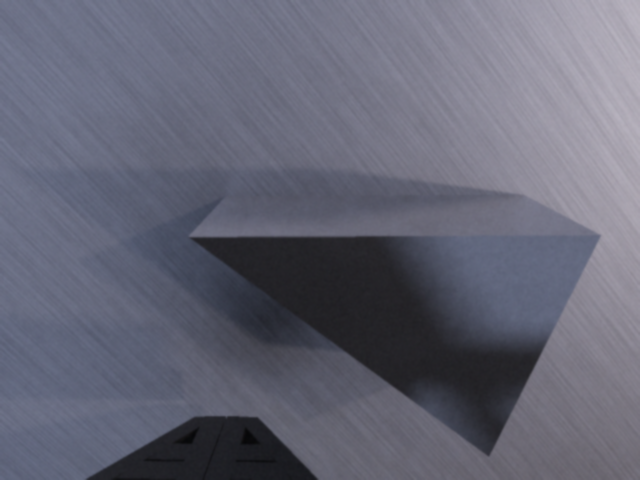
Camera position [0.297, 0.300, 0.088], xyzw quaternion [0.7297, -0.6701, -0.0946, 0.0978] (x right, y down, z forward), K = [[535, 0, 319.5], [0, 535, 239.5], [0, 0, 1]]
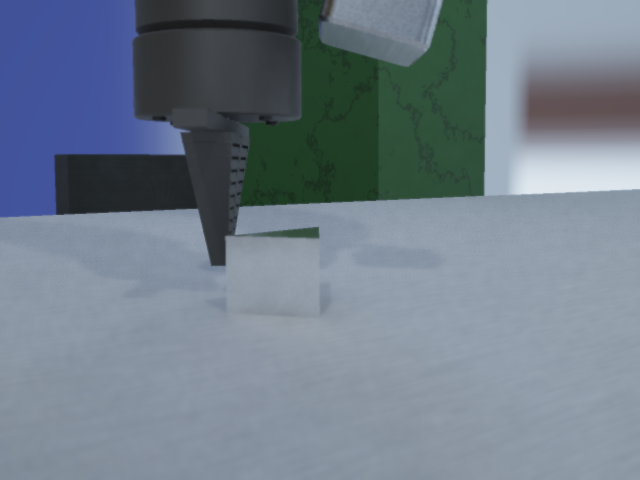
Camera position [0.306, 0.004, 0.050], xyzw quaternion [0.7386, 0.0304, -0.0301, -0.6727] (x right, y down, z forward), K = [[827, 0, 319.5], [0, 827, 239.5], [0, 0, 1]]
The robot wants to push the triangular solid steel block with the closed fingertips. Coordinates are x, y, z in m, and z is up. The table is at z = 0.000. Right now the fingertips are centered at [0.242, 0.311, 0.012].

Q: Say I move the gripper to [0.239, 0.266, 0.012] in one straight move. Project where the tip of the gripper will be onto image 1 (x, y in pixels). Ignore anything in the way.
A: [495, 471]

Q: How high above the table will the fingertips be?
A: 0.012 m

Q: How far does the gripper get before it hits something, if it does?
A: All the way

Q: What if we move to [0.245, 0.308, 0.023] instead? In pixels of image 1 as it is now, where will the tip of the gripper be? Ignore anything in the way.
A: [239, 467]
